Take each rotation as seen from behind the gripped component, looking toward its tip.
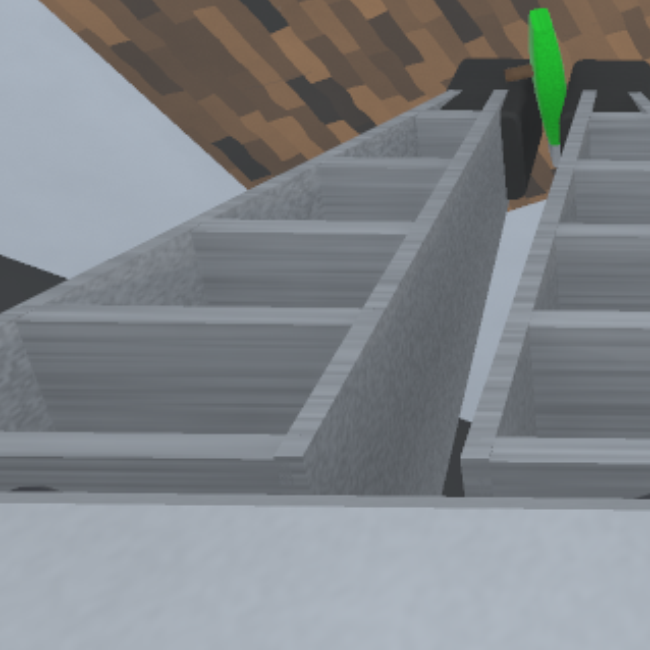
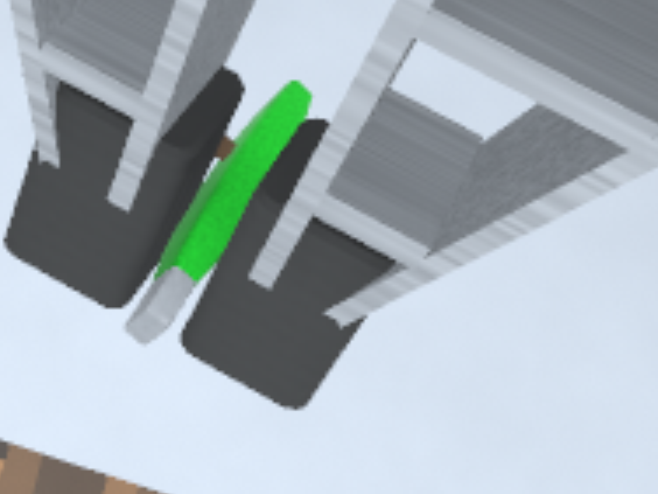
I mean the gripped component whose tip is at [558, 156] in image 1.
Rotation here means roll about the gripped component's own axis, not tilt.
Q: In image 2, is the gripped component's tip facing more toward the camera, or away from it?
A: toward

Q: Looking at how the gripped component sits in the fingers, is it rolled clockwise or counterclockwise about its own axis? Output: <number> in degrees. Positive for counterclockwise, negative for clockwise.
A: 18
